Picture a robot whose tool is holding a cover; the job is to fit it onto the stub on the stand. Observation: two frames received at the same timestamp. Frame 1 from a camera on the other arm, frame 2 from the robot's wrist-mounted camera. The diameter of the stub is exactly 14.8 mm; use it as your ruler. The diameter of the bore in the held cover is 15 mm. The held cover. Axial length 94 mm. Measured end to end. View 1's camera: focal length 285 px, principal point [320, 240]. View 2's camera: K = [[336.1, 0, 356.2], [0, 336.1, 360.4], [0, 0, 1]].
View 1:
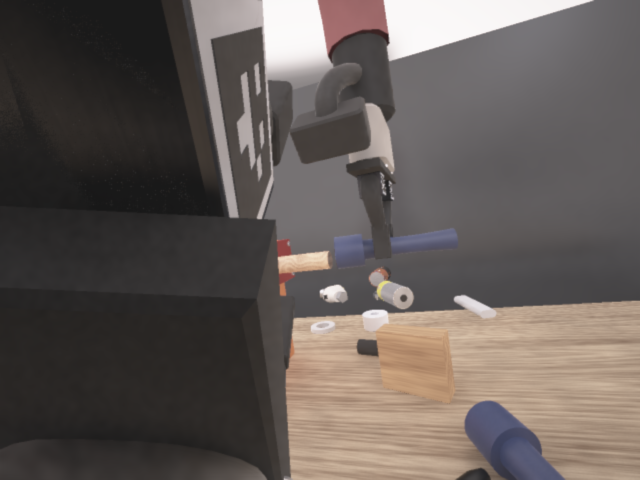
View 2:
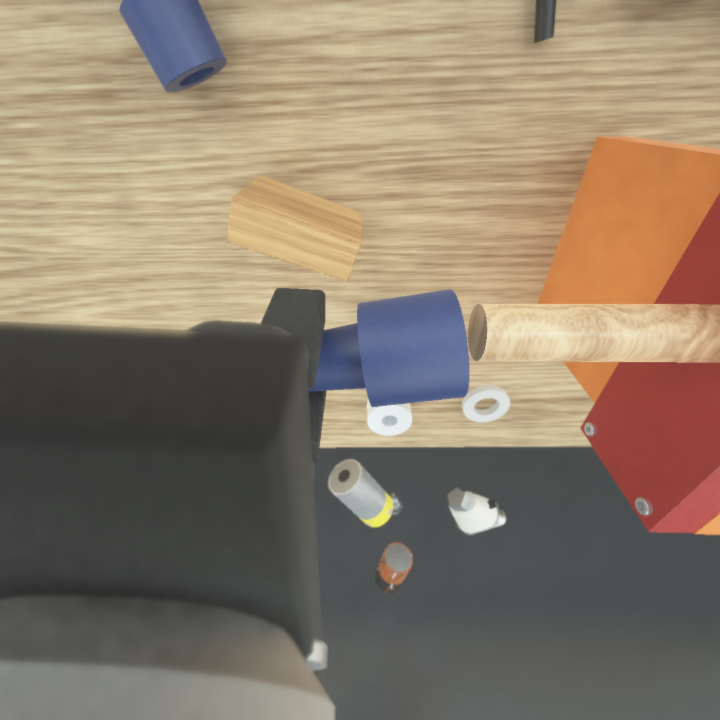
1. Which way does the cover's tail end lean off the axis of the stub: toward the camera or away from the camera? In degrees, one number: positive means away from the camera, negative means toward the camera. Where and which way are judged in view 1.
10
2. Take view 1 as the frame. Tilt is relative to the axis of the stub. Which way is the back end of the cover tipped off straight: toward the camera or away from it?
The back end is tipped away from the camera.
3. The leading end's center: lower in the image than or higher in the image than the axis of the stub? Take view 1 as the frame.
Higher
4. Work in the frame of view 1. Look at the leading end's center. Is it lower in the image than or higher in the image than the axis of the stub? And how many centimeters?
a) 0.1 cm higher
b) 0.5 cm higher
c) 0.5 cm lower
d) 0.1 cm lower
b
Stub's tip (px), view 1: [330, 259]
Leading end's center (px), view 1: [336, 253]
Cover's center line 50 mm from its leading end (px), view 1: [397, 245]
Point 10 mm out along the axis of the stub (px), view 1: [341, 258]
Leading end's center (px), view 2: [456, 343]
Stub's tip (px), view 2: [476, 332]
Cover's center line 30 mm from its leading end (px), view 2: [338, 358]
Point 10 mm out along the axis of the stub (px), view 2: [437, 332]
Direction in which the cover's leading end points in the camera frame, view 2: [0.98, -0.13, -0.13]
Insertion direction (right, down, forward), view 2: [1.00, 0.01, -0.02]
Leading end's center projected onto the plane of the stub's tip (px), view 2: [482, 343]
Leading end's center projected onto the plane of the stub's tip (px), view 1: [329, 253]
